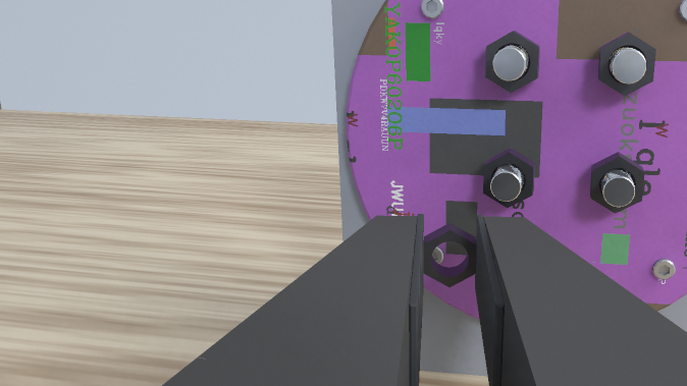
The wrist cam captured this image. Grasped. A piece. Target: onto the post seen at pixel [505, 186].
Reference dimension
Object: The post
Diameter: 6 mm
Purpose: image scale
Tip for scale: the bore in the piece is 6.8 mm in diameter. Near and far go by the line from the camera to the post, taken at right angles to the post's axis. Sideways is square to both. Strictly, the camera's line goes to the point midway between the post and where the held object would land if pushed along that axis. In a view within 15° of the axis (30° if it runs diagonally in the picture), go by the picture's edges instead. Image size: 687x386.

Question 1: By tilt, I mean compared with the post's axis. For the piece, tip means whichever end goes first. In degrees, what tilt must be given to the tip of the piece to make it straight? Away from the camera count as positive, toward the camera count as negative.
-5°
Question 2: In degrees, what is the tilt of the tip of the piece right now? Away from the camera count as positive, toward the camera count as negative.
+5°
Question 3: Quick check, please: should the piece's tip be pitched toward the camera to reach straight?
Yes
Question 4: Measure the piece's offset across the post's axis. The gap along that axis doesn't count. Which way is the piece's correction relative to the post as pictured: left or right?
Right
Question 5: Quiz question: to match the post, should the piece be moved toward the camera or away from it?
Toward it
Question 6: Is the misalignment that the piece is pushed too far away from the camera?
Yes
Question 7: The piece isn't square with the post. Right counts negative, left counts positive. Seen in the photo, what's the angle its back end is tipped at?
-10°
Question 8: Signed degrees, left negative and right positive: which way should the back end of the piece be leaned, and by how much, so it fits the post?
-10°
